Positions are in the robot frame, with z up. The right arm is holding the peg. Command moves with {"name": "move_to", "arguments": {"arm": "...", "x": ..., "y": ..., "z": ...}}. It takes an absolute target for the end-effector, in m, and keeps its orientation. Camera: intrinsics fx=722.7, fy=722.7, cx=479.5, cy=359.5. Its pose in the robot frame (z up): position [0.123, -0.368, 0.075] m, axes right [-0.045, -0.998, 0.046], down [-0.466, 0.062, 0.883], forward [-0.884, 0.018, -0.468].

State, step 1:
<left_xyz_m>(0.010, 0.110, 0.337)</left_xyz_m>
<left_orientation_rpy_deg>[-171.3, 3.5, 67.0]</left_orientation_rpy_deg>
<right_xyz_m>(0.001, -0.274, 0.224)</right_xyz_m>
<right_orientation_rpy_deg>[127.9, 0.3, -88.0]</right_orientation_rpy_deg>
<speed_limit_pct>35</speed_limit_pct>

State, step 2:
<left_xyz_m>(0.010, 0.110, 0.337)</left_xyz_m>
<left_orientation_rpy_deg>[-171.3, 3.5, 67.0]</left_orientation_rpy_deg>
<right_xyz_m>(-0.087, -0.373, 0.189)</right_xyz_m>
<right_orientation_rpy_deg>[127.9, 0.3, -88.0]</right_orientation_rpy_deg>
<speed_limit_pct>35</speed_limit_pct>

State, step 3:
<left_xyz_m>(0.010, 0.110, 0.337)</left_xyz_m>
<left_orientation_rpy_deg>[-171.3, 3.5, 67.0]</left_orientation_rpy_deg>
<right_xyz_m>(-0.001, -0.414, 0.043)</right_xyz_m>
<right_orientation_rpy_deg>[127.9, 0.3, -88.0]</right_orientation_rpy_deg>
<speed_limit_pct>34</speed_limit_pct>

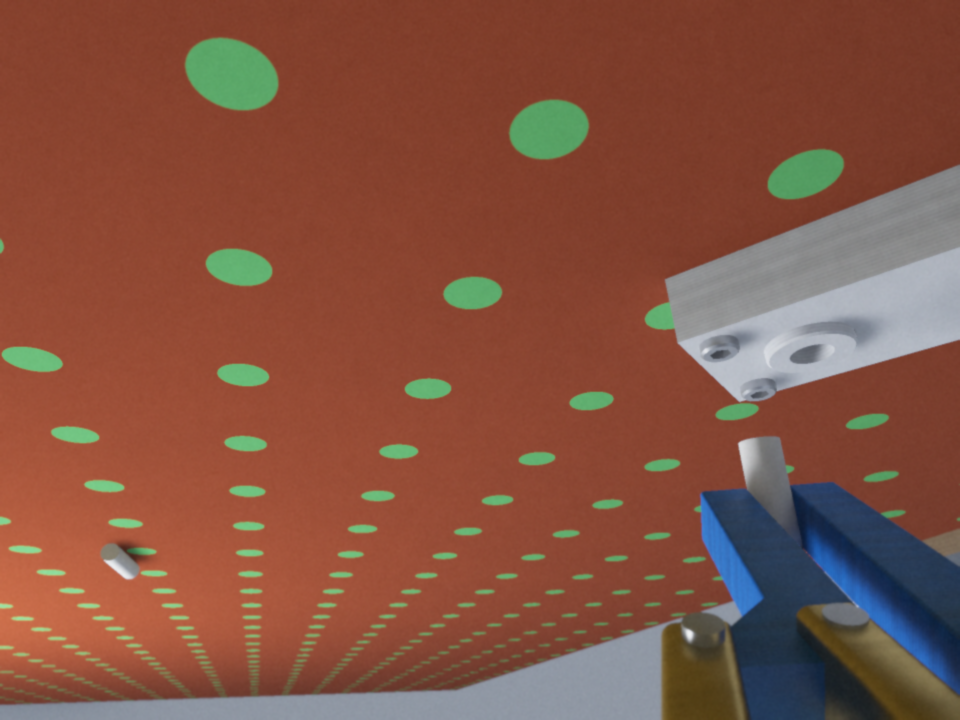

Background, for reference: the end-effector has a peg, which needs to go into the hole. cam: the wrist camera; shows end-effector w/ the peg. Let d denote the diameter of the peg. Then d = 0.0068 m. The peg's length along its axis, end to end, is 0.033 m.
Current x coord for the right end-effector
-0.001 m
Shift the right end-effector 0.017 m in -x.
{"name": "move_to", "arguments": {"arm": "right", "x": -0.018, "y": -0.414, "z": 0.043}}
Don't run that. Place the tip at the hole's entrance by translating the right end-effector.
{"name": "move_to", "arguments": {"arm": "right", "x": 0.001, "y": -0.426, "z": 0.028}}
